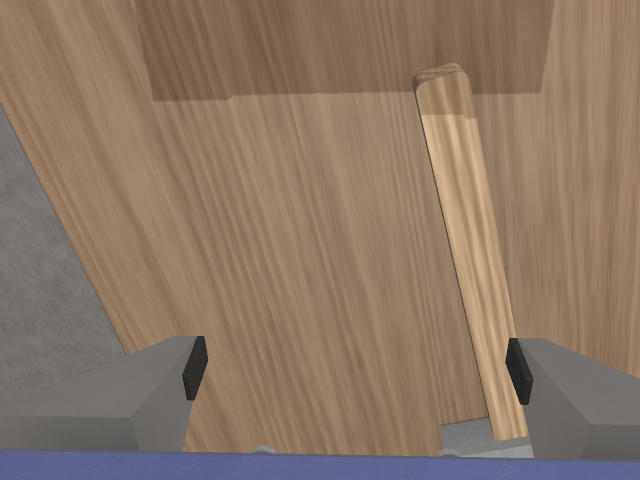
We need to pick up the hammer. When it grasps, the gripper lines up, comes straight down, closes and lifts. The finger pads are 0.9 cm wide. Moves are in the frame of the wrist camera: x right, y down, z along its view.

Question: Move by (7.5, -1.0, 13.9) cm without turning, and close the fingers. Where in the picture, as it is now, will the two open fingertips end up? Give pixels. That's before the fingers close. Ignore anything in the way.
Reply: (401, 277) and (560, 277)

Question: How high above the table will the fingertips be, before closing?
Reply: 0.8 cm

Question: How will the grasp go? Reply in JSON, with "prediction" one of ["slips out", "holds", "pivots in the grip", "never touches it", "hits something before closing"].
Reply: {"prediction": "pivots in the grip"}
